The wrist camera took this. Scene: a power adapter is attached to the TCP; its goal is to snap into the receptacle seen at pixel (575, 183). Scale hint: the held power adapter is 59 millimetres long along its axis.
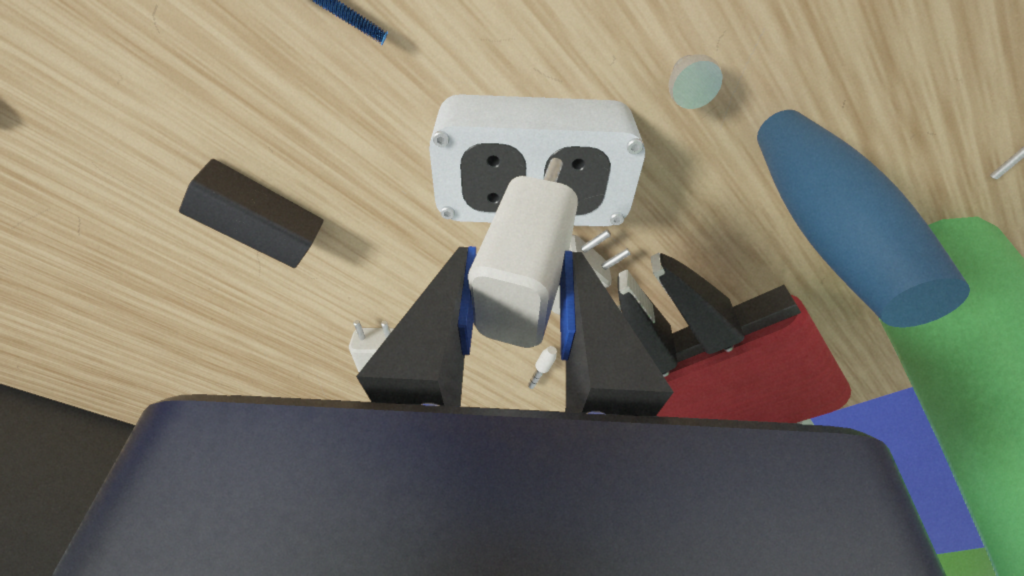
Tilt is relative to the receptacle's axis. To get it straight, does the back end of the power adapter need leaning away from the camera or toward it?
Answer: Toward the camera
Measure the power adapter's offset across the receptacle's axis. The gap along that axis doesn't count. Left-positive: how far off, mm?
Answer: 8.4 mm
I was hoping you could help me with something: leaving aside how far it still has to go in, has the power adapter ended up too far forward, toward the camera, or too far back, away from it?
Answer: forward
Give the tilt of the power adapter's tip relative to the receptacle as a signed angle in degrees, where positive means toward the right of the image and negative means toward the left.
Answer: +17.0°
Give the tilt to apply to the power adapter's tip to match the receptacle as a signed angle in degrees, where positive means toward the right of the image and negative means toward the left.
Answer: -17.0°
